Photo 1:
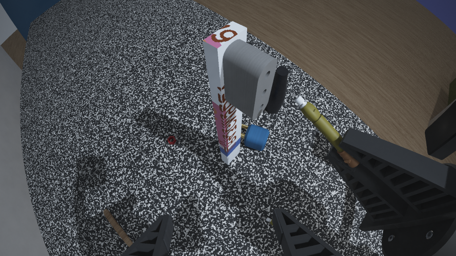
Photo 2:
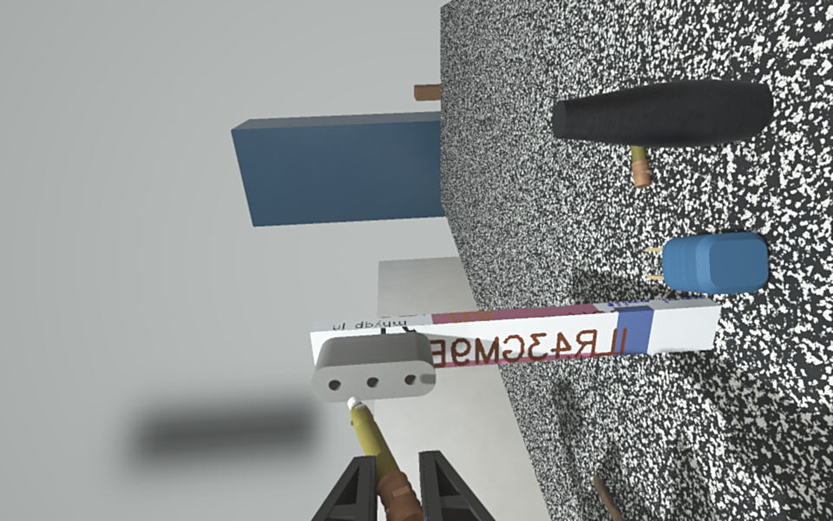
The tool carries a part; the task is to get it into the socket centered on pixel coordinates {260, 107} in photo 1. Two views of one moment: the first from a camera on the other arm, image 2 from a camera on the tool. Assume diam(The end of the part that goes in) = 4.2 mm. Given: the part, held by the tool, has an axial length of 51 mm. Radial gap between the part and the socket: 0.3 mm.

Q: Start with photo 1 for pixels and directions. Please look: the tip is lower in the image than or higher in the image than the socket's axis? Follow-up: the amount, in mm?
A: higher, 15 mm

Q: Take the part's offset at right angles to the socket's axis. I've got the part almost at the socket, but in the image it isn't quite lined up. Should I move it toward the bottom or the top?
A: bottom

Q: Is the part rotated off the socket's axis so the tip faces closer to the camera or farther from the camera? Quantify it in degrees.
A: closer, 17°

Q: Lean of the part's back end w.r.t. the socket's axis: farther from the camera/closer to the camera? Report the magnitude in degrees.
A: farther, 17°

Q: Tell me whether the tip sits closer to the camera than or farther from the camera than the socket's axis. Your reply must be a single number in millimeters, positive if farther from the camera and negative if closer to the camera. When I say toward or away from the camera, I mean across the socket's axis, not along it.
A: -13

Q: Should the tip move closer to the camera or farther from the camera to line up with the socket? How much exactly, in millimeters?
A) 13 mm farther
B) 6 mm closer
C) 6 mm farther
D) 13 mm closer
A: A

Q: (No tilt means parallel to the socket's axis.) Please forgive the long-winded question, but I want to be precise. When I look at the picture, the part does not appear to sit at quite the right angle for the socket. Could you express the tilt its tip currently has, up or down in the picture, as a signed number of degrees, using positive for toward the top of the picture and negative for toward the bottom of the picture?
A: +10°

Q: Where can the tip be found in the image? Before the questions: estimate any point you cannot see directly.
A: (297, 98)

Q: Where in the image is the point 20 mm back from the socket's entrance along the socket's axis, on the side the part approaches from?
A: (288, 126)

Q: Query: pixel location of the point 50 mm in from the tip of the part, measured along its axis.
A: (355, 161)

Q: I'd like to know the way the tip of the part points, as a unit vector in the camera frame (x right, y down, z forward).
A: [-0.73, -0.68, -0.01]

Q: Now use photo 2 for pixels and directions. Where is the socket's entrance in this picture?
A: (410, 379)

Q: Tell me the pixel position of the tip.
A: (353, 401)

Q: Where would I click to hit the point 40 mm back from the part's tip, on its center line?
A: (395, 492)

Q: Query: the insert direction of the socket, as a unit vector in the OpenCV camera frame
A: [-0.06, -0.34, 0.94]

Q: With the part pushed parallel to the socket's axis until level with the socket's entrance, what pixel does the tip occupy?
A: (357, 371)

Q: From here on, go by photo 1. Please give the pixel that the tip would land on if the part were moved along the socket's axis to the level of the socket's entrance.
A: (270, 80)

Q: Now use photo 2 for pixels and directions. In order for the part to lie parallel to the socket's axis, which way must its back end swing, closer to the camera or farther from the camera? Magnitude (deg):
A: farther, 3°
